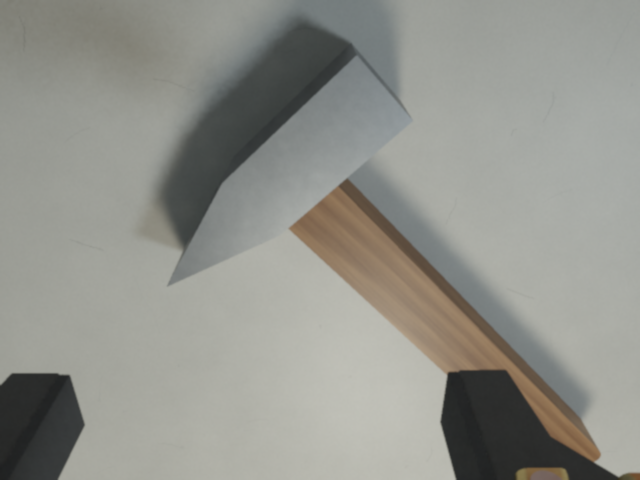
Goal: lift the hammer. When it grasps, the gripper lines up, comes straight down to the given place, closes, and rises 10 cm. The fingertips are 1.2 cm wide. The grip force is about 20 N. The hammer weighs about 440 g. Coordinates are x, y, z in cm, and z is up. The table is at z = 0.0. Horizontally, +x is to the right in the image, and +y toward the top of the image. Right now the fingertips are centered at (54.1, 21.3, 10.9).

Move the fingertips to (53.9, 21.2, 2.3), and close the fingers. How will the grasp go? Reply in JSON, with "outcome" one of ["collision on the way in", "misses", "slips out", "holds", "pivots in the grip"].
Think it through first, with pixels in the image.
Open fingertips: (180, 206) and (380, 205)
Their height above the table: 2.3 cm
Way in: clear.
The fingers overlap it by 0.3 cm from their tips.
Width at the pads: 4.1 cm
Once gripped, the pads press on it about 10° from head-on.
Weight: about 440 g
Center of mass: (311, 186), 1.7 cm horizontally from the middle of where it's gripped
The pads can hold that.
Answer: {"outcome": "holds"}
